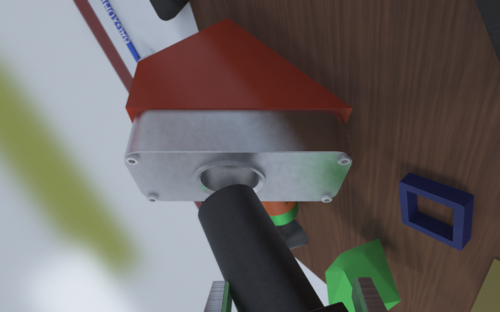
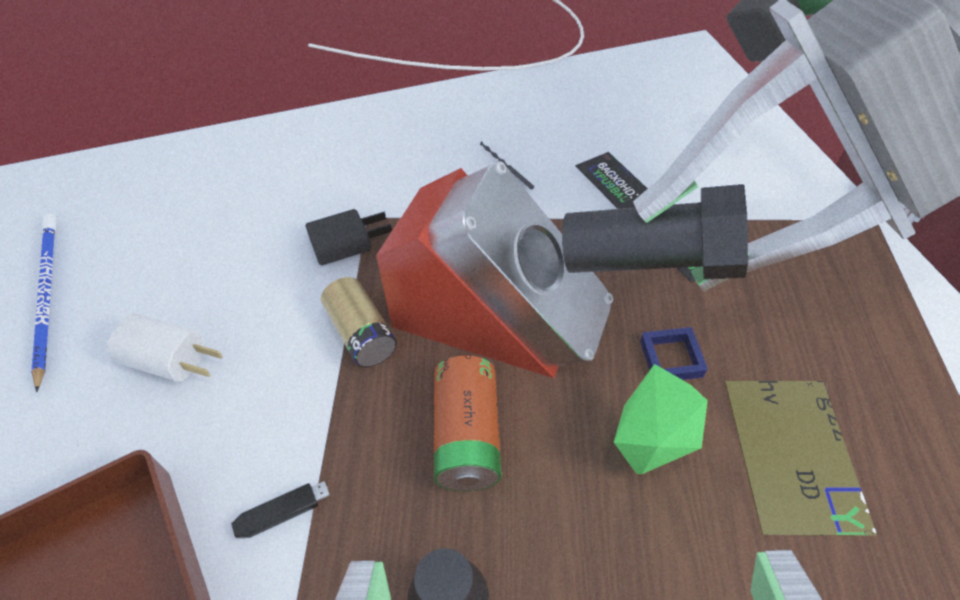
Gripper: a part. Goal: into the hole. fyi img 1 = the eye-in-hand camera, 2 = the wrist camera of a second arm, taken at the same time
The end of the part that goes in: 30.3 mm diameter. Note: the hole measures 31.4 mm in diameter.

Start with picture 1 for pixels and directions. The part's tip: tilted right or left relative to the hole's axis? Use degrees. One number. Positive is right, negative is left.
-24
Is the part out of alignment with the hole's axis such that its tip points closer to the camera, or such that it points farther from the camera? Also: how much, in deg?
farther, 13 deg
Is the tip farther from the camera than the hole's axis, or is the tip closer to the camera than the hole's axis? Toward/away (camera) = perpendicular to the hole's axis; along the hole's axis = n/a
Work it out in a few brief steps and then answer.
Picture 1: tip at (227, 206), hole at (229, 183)
Picture 2: tip at (568, 243), hole at (542, 258)
Let g be the gap along the axis, d the offset away from picture 1's camera, and s the offset to the right in picture 1
s ≈ -0.7 mm
In picture 1 it looks 11.3 mm out along the axis: 0.87 g + 0.49 d = 11.3
In picture 2 it looks 14.7 mm out along the axis: 0.79 g - 0.52 d + 0.32 s = 14.7
Solving: g = 15.7 mm, d = -4.8 mm
=> closer
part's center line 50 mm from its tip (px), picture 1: (275, 300)
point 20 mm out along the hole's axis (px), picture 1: (228, 218)
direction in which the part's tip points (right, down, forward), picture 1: [-0.42, -0.64, 0.64]
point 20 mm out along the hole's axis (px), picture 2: (573, 248)
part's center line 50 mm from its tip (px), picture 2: (671, 236)
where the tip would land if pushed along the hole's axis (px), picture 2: (544, 250)
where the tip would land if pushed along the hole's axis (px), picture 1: (228, 178)
